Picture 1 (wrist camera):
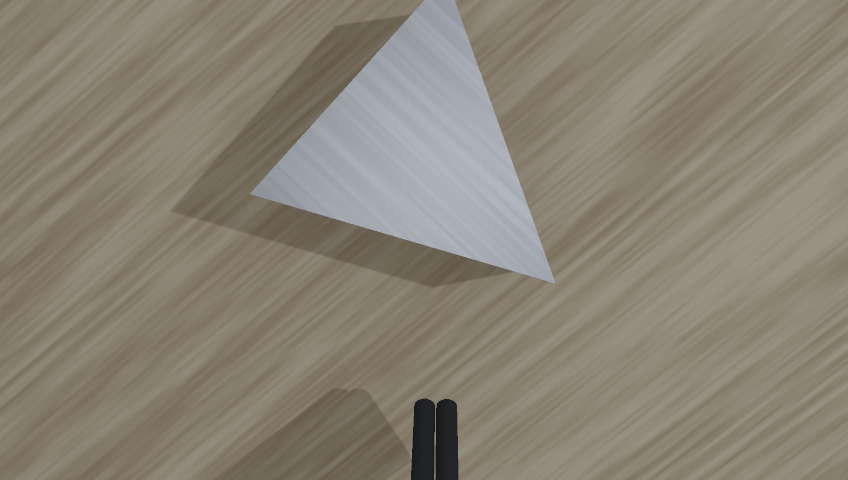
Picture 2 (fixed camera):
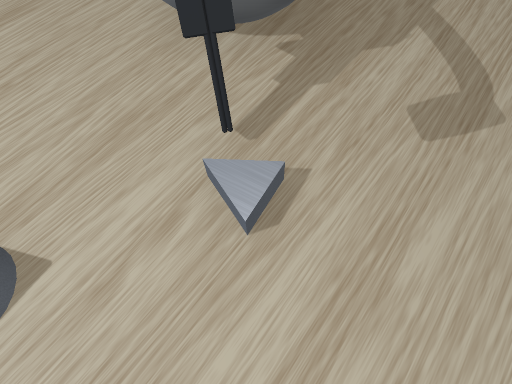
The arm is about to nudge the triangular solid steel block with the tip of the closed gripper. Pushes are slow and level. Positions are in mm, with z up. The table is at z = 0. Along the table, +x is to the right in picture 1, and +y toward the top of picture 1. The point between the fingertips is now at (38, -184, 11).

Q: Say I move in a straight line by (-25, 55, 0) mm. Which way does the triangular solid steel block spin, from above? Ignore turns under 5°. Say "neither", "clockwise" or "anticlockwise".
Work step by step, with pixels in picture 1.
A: The push goes from (435, 432) to (285, 105).
In picture 1, it goes mostly up.
The center of mass is at (418, 155).
The push's line passes left of the center of mass.
Pushing up, left of the center of mass, turns it clockwise.
Answer: clockwise
